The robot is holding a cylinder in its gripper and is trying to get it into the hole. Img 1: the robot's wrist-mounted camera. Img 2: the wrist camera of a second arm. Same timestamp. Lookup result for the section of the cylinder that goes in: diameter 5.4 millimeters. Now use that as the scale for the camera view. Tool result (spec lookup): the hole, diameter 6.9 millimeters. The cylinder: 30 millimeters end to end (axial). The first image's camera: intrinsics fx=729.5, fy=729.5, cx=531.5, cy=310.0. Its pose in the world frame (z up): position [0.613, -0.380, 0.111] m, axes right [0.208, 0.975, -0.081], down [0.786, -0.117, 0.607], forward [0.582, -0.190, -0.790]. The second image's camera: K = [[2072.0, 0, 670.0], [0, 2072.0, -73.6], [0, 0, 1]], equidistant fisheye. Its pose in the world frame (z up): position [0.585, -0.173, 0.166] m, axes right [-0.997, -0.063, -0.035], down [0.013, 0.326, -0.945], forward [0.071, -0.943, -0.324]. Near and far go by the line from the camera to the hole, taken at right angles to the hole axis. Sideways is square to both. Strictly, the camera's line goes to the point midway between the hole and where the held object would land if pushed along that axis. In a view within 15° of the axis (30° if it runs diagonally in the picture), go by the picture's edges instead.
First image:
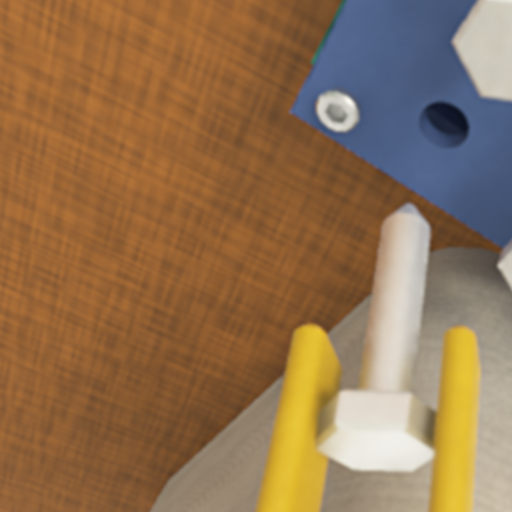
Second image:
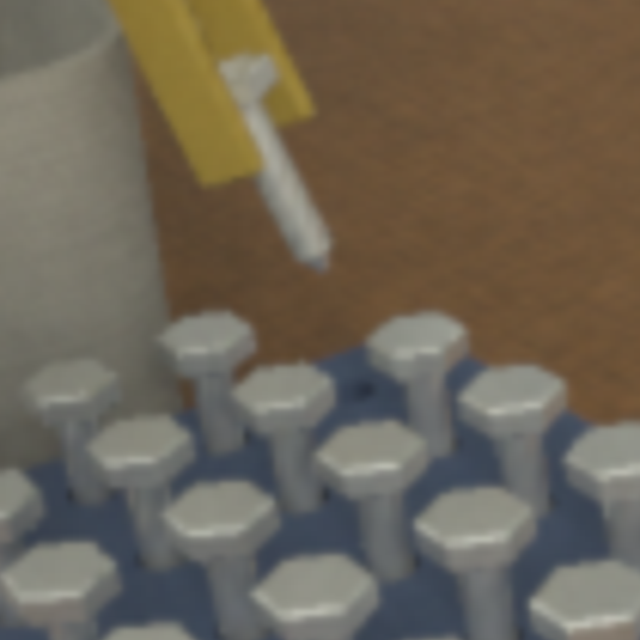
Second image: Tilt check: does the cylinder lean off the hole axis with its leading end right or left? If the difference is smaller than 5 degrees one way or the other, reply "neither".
Right

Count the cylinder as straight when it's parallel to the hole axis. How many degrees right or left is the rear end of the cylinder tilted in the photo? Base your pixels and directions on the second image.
17.1° left.

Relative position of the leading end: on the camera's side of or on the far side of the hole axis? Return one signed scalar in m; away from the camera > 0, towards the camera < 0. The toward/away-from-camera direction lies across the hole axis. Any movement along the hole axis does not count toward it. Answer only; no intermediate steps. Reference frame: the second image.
0.0005

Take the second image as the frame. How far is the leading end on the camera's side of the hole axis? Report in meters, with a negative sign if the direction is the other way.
-0.0005

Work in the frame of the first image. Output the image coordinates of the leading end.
[409, 206]

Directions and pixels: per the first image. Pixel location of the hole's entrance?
[444, 125]

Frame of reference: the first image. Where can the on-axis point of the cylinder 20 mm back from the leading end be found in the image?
[389, 357]

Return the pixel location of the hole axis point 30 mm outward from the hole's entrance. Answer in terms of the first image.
[379, 262]

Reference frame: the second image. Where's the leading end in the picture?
[324, 270]

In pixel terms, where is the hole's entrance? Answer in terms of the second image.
[350, 392]

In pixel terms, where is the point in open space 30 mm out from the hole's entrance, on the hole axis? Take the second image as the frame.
[316, 188]

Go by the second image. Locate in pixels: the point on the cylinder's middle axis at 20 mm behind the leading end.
[257, 140]

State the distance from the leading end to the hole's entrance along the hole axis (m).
0.0183

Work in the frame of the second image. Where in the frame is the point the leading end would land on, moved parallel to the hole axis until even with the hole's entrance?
[345, 391]

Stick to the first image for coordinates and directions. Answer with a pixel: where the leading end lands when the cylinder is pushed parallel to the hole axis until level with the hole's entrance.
[444, 131]
